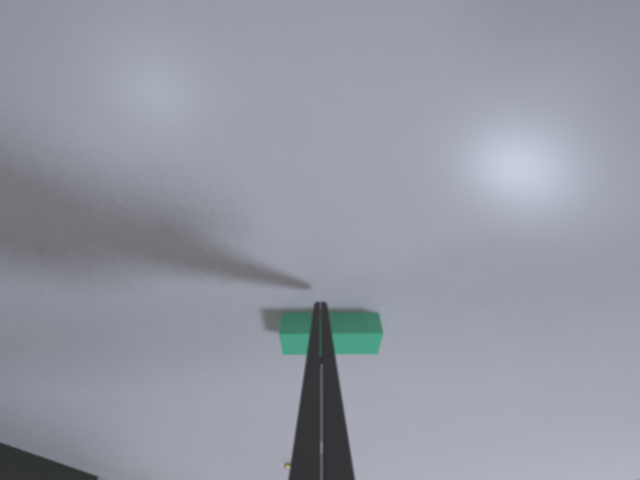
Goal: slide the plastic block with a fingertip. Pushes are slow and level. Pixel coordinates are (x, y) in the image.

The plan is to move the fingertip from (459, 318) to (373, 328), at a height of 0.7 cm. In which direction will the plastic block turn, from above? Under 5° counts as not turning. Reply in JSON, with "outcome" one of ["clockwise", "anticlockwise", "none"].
{"outcome": "none"}
